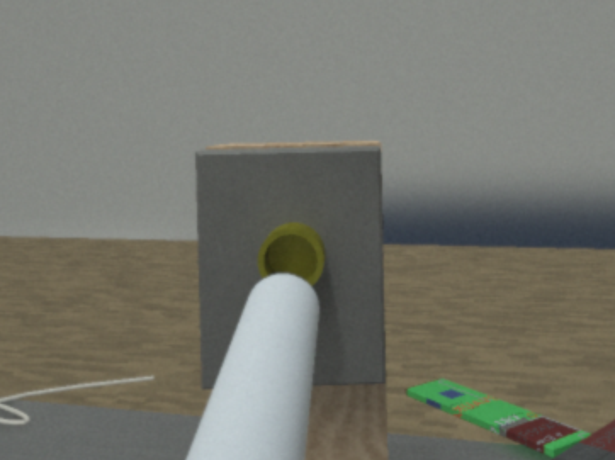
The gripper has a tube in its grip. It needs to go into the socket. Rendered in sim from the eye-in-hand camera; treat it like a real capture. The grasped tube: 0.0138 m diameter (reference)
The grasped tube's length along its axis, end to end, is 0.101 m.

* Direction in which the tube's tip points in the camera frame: [-0.04, -0.12, 0.99]
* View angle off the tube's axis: 19.4°
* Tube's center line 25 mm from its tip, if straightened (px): (269, 346)

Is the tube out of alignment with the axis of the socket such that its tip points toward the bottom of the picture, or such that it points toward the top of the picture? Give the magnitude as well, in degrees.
5.7° up
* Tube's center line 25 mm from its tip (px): (270, 361)
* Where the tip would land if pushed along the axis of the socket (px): (303, 254)

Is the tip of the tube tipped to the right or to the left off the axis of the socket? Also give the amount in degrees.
0.6° left

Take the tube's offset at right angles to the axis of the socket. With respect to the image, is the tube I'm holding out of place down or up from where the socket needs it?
up

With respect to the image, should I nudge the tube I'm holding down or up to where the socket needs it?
down
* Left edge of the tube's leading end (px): (246, 309)
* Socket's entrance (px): (290, 261)
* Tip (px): (283, 309)

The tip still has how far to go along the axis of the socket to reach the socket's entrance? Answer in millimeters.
Hard to tell when looking along the axis: about 47 to 69 mm. A look from the side would settle it.
